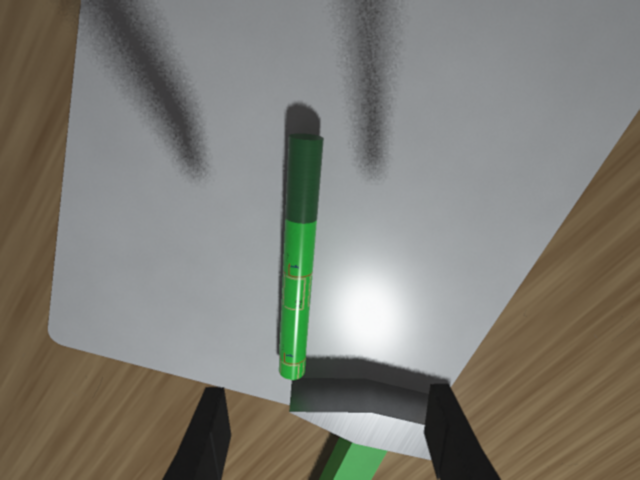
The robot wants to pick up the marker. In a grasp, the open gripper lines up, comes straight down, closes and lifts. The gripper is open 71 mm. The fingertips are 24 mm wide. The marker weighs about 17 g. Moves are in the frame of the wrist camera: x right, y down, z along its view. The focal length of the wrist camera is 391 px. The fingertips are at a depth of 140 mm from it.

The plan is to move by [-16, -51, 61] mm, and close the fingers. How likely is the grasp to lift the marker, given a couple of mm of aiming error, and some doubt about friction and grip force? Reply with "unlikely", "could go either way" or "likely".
could go either way

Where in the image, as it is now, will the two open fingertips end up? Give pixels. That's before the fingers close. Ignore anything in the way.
[224, 260] and [362, 259]

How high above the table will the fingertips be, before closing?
13 mm
